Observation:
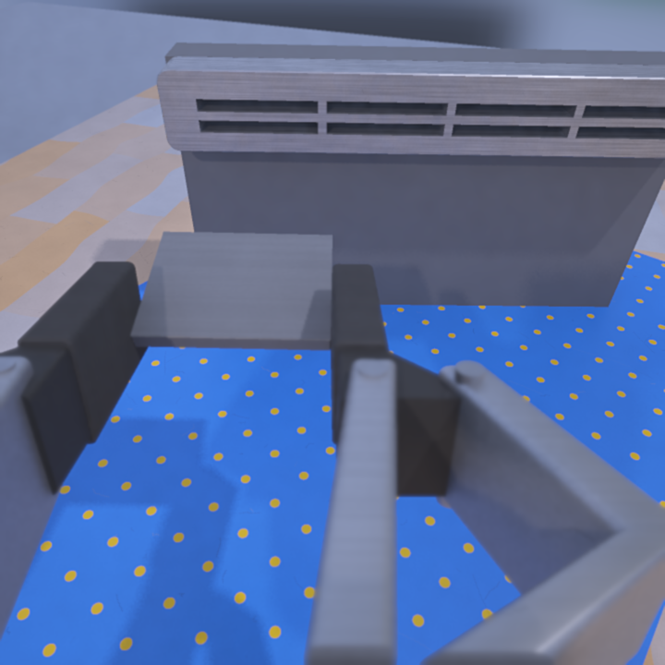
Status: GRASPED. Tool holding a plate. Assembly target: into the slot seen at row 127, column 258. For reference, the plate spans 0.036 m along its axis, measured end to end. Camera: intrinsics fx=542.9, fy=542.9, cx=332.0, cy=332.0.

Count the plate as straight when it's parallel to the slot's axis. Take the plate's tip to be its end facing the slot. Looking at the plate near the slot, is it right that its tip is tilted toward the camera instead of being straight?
Yes

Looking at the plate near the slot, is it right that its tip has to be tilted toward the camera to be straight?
No

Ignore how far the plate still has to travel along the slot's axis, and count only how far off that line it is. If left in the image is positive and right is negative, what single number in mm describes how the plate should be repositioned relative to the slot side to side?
+4.9 mm
